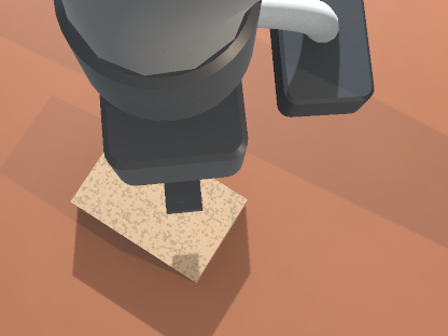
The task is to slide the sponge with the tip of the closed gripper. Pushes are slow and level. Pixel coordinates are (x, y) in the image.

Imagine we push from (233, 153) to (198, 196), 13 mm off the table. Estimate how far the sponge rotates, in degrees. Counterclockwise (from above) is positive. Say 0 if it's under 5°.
-15
